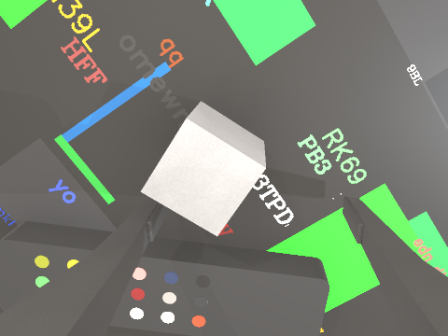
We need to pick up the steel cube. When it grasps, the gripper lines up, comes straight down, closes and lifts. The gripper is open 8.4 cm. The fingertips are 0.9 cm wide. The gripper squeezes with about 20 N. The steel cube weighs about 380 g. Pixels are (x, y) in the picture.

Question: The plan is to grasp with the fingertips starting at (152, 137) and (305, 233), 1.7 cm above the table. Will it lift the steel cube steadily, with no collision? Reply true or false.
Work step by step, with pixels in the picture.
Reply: Way in: clear.
The fingers overlap it by 1.9 cm from their tips.
Width at the pads: 3.6 cm
Once gripped, the pads press on it head-on.
Weight: about 380 g
Center of mass: (208, 163), 0.4 cm horizontally from the middle of where it's gripped
The pads can hold that.
Answer: true
